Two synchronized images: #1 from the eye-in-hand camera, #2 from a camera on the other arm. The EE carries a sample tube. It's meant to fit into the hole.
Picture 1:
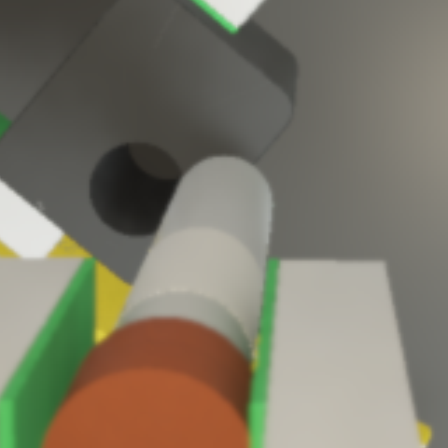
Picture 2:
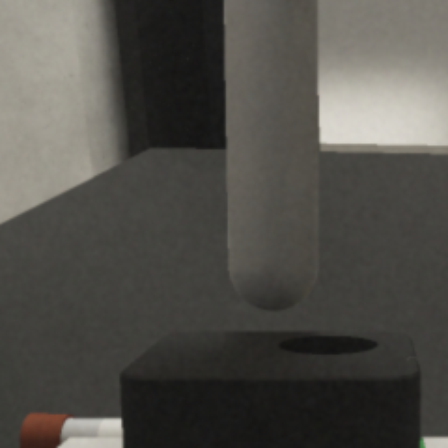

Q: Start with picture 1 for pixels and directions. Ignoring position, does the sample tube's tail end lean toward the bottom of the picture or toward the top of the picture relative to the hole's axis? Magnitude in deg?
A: 0.5° down
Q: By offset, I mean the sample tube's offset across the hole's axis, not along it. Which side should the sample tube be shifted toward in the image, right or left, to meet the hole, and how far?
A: Left, 13 mm
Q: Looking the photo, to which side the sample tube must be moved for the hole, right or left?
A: Left
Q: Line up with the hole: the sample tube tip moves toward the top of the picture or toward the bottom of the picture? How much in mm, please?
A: 0 mm
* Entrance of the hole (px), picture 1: (137, 189)
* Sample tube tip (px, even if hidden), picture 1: (226, 194)
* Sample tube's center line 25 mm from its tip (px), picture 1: (214, 239)
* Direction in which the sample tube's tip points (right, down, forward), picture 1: [0.00, -0.12, 0.99]
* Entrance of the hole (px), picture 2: (328, 344)
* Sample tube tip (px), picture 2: (274, 309)
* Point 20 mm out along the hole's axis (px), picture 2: (327, 200)
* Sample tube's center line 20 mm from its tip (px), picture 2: (272, 174)
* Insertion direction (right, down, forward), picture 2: [0.00, 0.99, 0.15]
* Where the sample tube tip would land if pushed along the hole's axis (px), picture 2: (274, 332)
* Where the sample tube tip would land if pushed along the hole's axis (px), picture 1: (228, 189)
